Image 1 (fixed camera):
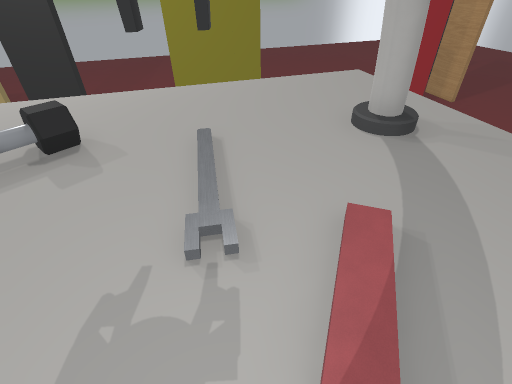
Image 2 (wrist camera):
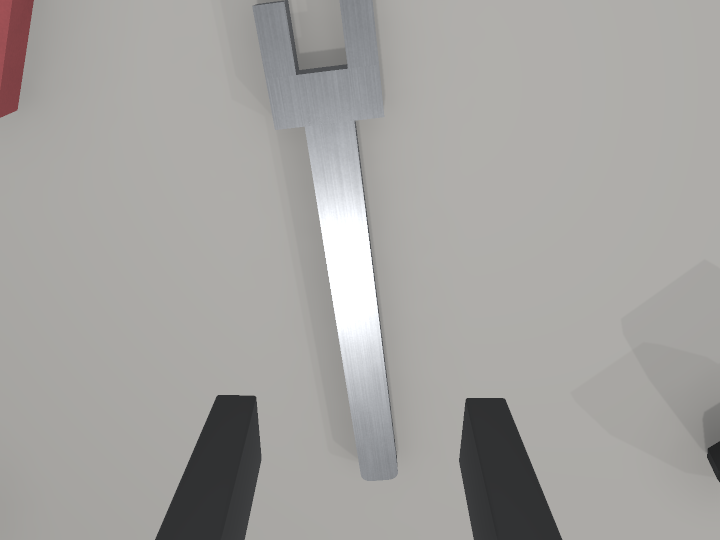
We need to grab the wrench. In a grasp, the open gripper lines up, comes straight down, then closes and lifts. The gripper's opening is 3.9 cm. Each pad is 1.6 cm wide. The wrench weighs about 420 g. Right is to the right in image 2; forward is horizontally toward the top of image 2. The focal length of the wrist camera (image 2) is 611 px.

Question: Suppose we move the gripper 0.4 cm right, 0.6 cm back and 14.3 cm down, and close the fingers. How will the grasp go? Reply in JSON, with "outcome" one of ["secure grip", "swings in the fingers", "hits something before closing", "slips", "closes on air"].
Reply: {"outcome": "hits something before closing"}

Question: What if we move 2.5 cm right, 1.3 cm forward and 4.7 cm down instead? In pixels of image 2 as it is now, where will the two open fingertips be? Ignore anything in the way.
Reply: (384, 261) and (539, 263)

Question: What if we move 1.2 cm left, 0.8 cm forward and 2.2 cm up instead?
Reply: (158, 487) and (410, 490)

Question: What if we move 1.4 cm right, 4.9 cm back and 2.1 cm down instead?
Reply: (338, 520) and (488, 522)

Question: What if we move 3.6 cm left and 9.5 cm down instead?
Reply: (196, 231) and (313, 233)

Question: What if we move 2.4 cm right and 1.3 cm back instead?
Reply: (380, 479) and (574, 481)

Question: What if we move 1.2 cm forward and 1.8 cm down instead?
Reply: (268, 328) and (454, 330)
